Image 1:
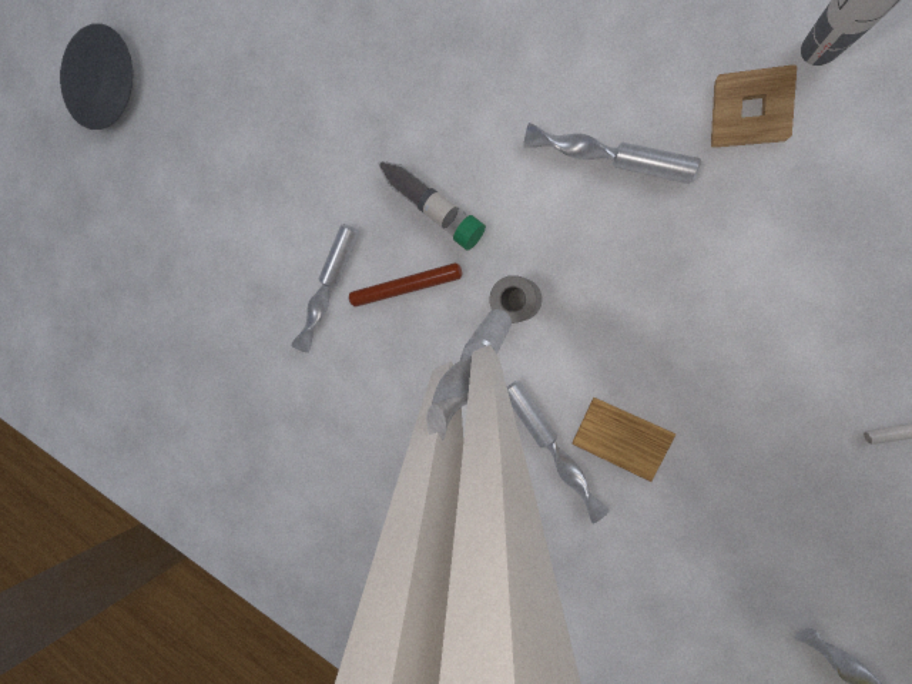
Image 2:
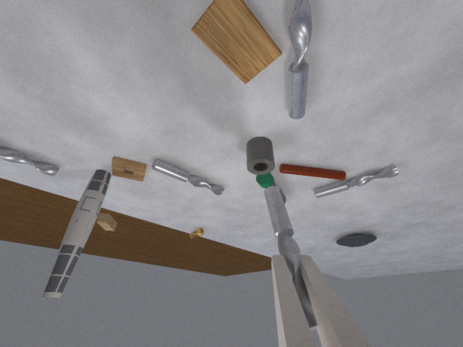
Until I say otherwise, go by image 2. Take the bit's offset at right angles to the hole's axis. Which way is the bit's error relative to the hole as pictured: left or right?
Right

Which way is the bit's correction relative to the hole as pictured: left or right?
Left

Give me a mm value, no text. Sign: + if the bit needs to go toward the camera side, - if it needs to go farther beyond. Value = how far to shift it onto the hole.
-8

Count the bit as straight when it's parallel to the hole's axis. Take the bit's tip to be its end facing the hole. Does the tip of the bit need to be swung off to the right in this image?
Yes.

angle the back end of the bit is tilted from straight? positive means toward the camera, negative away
+13.6°
